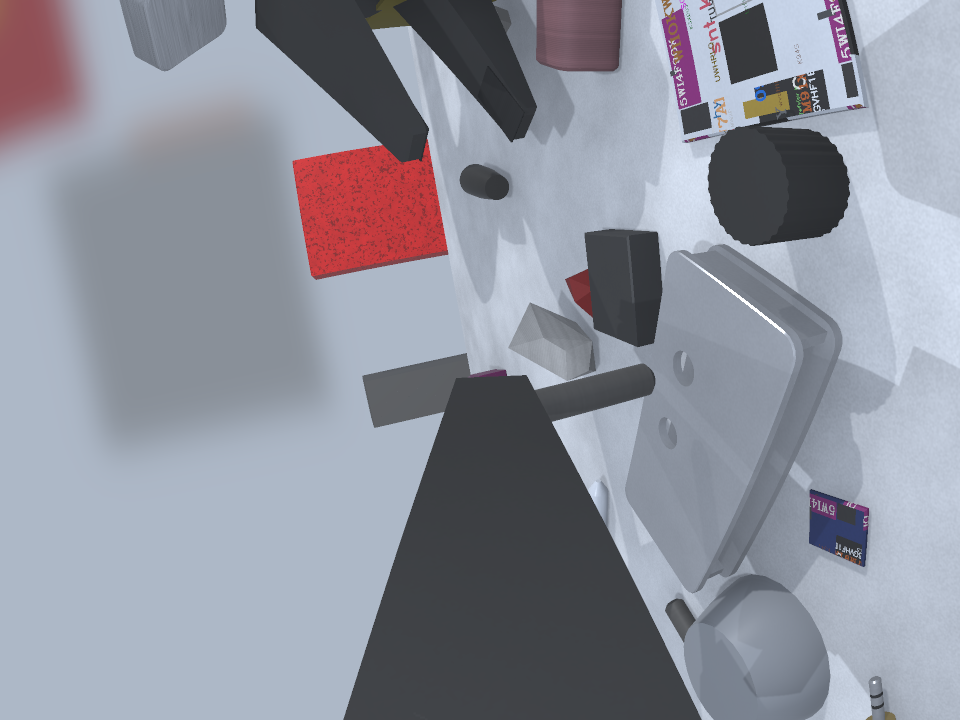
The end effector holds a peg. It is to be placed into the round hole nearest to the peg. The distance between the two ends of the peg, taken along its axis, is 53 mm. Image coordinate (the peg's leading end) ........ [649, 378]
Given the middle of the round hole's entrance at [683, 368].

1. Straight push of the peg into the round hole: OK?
Yes. It's lined up and straight, so slide it straight in.

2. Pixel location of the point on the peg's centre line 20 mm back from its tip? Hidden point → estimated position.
[584, 395]

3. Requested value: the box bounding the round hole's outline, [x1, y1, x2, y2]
[672, 350, 694, 386]

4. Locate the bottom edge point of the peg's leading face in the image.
[652, 388]

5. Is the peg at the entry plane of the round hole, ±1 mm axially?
No

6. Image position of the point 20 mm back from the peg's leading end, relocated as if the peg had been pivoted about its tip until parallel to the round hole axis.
[584, 395]

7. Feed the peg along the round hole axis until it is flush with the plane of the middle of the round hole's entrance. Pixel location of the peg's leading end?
[683, 368]
